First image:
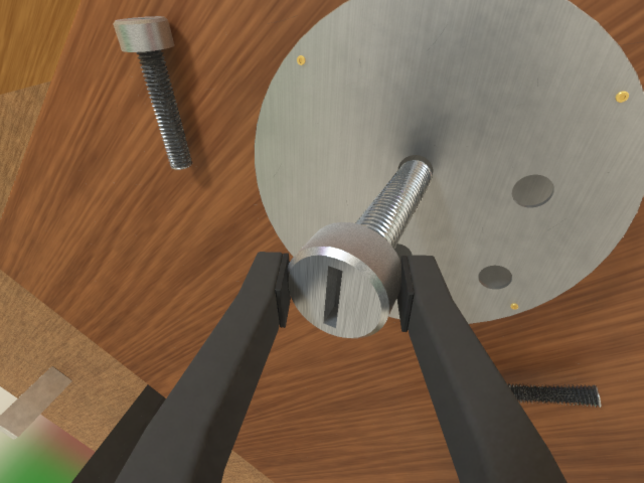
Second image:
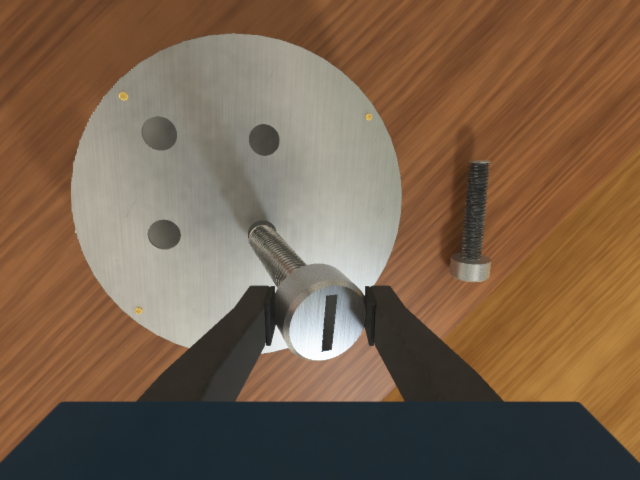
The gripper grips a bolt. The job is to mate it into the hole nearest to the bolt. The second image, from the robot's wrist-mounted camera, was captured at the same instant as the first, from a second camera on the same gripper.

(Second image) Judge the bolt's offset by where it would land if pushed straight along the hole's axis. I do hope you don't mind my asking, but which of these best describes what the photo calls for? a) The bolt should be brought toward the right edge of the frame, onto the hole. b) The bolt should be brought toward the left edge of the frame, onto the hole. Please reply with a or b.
a
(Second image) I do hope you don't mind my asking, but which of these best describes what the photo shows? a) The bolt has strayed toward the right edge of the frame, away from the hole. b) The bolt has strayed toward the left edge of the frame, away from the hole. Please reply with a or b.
b
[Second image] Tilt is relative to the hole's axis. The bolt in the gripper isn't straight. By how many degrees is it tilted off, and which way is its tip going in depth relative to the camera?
6°, tip toward the camera
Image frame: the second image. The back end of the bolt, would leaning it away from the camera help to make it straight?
No
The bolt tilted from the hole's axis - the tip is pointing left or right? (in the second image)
Left
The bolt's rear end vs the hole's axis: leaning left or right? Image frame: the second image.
Right
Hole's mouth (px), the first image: (415, 171)
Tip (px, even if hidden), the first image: (415, 176)
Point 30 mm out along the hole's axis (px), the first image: (408, 195)
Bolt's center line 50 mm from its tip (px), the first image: (389, 213)
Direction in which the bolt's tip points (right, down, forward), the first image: [0.43, -0.49, 0.76]
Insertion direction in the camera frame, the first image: [0.31, -0.57, 0.76]
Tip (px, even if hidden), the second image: (262, 238)
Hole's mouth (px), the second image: (262, 234)
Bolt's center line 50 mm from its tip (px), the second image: (283, 264)
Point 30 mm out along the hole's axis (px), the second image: (267, 246)
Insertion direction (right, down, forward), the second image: [-0.25, -0.26, 0.93]
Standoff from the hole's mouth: 7.6 mm
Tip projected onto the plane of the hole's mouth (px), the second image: (261, 235)
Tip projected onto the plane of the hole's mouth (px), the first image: (416, 170)
